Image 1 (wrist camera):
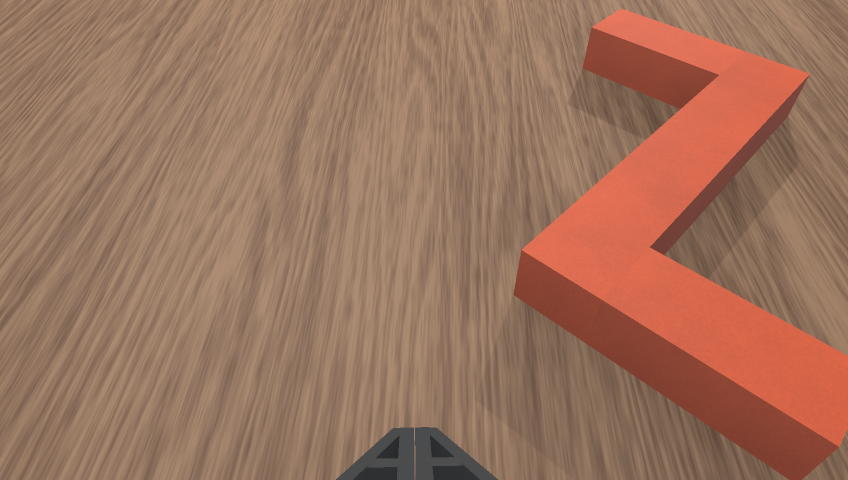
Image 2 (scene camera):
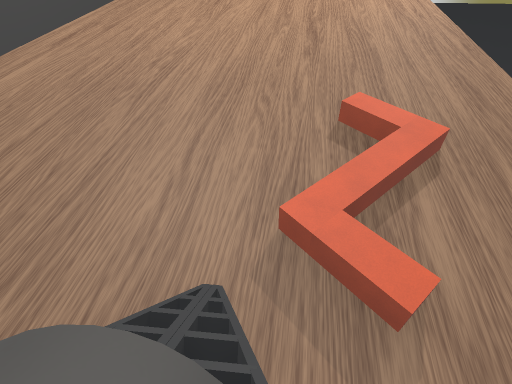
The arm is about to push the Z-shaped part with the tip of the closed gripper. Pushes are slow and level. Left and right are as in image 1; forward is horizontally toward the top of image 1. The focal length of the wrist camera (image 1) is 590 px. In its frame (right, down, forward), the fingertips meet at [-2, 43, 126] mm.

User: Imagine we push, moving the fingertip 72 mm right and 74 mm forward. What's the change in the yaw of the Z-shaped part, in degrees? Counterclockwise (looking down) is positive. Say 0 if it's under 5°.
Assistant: 0
